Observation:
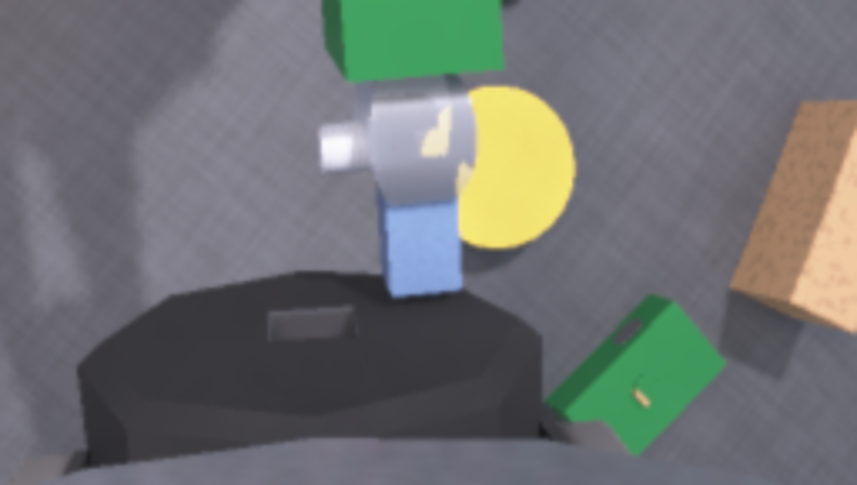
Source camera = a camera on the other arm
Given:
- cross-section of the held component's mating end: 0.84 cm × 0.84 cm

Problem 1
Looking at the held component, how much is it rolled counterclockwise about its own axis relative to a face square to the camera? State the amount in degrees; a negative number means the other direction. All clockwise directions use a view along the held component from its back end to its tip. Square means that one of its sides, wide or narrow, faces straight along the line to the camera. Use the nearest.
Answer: 9
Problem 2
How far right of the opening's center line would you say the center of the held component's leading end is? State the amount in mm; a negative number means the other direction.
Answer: 13.0
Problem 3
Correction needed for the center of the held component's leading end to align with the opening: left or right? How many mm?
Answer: 13.0 mm left
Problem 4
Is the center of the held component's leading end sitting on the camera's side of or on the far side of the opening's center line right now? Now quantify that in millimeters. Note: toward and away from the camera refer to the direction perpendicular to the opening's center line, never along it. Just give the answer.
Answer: 7.1 mm to the far side
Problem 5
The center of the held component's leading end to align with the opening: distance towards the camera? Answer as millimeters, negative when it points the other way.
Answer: 7.1
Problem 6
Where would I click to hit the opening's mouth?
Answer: (312, 323)
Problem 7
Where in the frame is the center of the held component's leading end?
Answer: (420, 282)
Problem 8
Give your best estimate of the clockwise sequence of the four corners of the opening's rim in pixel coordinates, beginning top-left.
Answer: (272, 312), (350, 307), (354, 333), (272, 339)
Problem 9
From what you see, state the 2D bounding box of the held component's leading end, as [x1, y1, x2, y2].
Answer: [383, 268, 459, 296]
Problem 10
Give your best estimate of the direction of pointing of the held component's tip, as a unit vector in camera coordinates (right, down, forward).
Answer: [0.10, 0.95, 0.28]
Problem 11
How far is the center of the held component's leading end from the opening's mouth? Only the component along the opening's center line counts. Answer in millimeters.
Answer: 2.0 mm
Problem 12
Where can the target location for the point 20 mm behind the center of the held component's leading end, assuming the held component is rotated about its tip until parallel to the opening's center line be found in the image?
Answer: (413, 118)
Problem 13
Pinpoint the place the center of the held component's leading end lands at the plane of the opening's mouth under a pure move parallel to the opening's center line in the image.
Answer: (421, 297)
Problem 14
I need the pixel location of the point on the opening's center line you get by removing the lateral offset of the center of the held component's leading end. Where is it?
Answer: (311, 306)
